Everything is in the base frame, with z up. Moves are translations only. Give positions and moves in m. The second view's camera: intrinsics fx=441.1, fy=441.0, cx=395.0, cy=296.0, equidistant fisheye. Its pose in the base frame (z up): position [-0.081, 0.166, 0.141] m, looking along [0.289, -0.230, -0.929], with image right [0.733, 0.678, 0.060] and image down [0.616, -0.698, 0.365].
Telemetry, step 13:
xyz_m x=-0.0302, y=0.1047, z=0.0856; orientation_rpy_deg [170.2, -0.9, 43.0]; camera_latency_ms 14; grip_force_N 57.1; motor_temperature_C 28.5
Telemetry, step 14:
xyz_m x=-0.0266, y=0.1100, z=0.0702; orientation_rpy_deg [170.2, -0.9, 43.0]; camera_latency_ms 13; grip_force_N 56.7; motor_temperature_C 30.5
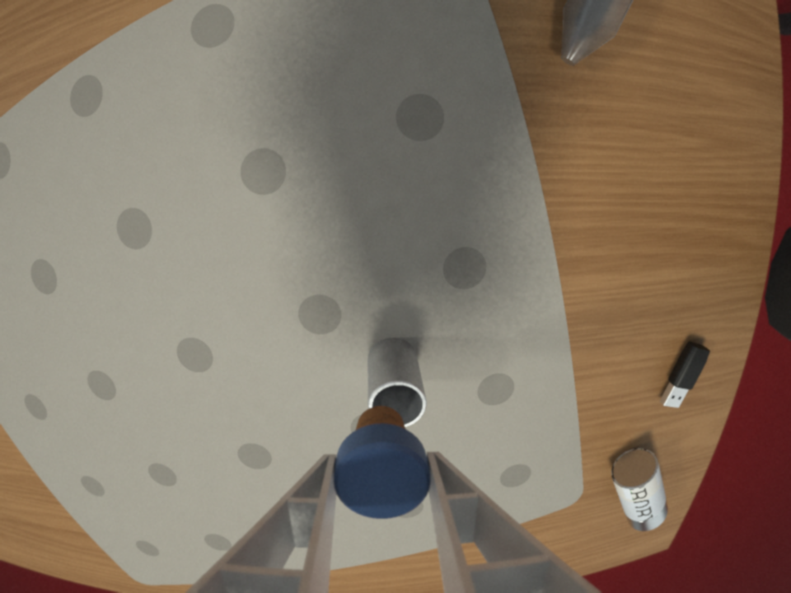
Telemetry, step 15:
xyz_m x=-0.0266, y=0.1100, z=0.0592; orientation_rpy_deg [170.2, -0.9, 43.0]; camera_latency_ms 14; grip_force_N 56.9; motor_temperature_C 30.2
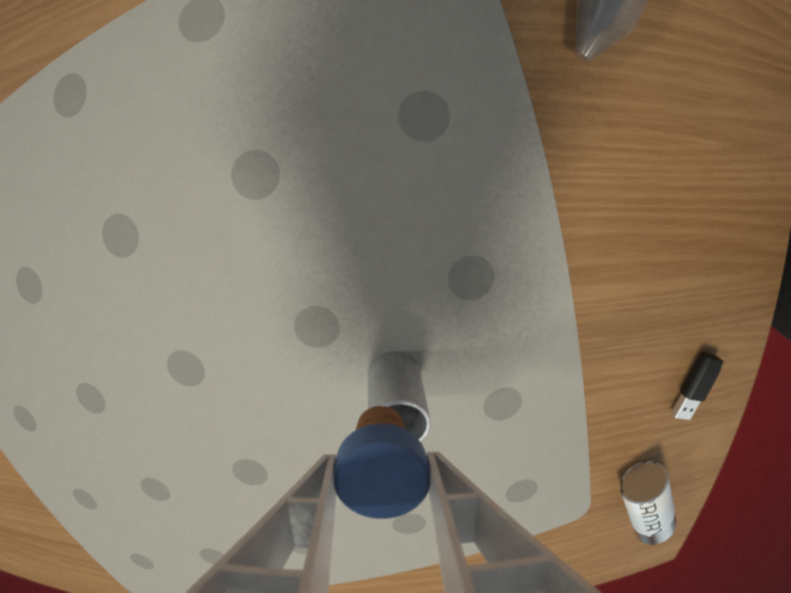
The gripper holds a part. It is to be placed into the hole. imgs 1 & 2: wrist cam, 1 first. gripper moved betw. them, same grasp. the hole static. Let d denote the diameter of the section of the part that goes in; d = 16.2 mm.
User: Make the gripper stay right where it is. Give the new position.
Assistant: x=-0.0266, y=0.1100, z=0.0592

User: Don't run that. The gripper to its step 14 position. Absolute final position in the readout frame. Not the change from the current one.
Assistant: x=-0.0266, y=0.1100, z=0.0702
